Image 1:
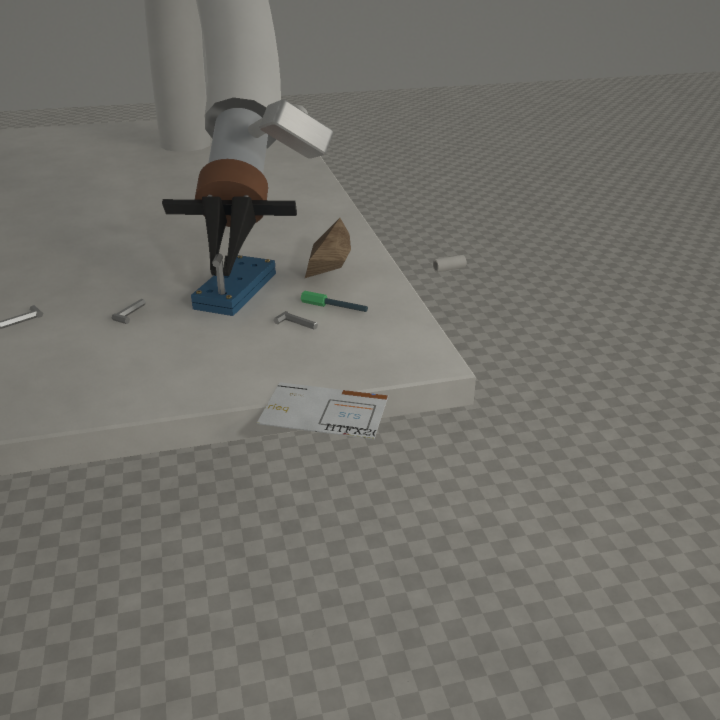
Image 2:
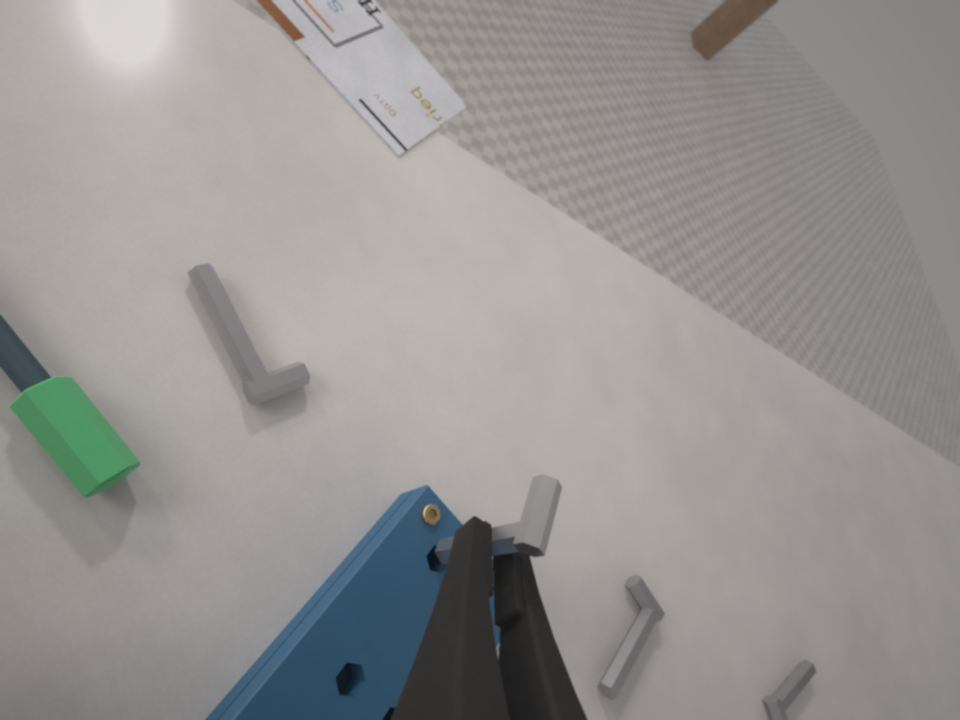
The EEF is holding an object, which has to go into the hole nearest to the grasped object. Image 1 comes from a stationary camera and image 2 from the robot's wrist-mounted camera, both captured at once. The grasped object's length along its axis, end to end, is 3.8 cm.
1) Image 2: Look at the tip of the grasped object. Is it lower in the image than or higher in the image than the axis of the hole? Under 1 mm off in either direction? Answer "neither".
Higher
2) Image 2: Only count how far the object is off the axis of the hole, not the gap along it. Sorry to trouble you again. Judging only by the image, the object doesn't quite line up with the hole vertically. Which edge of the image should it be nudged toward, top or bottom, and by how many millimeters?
Bottom, 1.7 mm
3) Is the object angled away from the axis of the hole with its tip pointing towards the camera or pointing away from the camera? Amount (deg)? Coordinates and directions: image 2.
Away, 1 deg
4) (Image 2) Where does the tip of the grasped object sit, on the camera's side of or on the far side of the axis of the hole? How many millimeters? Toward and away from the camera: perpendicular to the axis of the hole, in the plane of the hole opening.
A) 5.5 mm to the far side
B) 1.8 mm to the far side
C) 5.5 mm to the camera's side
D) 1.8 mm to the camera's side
B
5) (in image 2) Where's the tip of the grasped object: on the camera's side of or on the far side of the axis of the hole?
Far side
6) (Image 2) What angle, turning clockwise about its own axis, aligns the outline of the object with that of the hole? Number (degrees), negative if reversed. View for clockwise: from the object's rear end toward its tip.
+16
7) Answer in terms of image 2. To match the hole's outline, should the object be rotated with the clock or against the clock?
with
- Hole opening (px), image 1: x=223, y=293
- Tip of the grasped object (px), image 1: x=221, y=293
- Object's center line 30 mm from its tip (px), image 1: x=219, y=263
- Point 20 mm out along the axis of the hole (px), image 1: x=221, y=273
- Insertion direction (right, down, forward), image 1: [0.00, 0.85, 0.53]
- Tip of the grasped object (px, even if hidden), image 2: x=445, y=551
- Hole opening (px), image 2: x=438, y=559
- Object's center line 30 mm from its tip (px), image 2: x=518, y=537
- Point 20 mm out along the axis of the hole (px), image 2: x=484, y=552
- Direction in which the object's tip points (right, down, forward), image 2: [-0.56, 0.36, 0.75]
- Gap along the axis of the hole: 1.1 mm
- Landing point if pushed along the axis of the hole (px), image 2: x=443, y=551
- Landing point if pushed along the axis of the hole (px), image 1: x=222, y=294
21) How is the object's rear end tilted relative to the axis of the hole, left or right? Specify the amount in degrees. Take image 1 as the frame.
Right, 1 deg
